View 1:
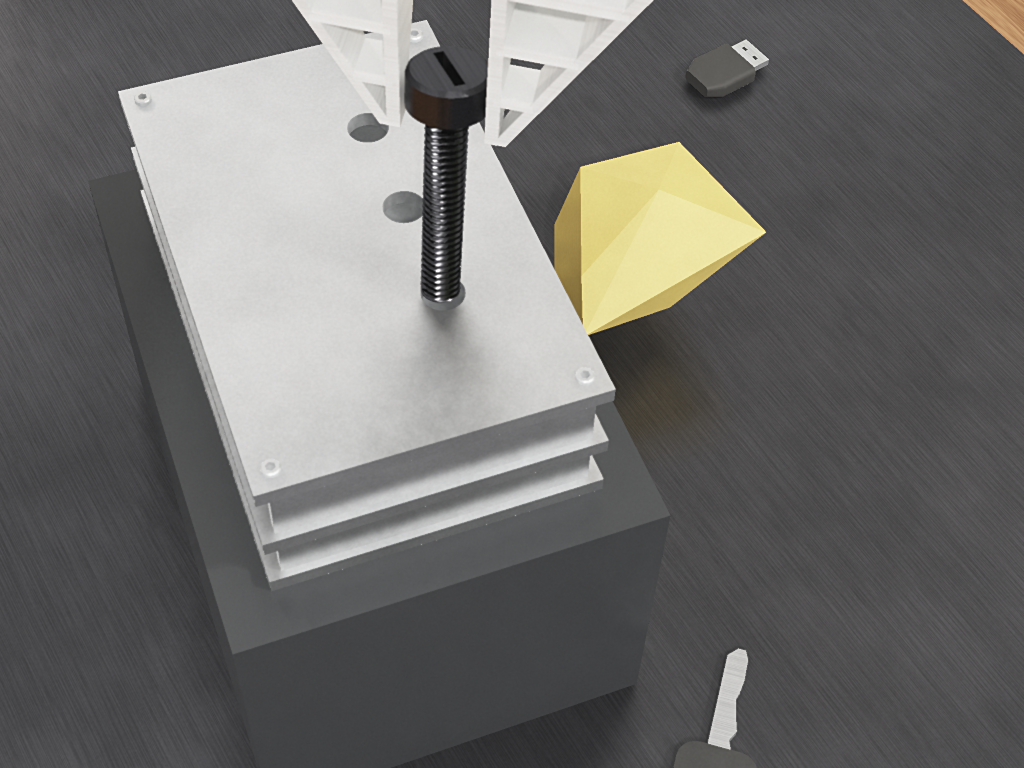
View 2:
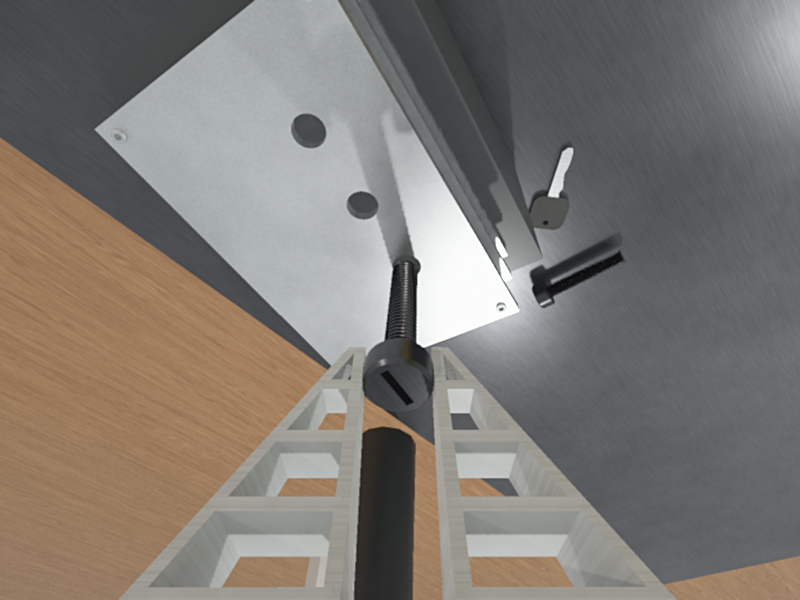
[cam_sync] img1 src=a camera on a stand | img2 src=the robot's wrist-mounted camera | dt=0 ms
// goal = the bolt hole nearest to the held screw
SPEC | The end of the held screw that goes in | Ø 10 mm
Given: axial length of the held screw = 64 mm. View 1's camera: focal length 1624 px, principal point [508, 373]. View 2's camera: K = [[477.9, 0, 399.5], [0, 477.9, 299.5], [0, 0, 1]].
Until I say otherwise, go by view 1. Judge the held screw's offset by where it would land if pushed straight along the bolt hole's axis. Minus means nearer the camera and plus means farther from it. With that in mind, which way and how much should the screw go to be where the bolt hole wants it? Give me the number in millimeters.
+0.7 mm
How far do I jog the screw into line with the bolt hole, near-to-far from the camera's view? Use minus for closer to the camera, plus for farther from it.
+0.7 mm
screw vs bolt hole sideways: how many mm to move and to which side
0.7 mm, right
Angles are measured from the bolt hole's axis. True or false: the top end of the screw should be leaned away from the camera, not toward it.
False
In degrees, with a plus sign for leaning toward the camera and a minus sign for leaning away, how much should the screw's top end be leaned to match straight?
+8°
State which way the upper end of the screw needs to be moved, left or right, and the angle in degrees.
Left, 2 degrees
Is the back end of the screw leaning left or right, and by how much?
Right, 2°
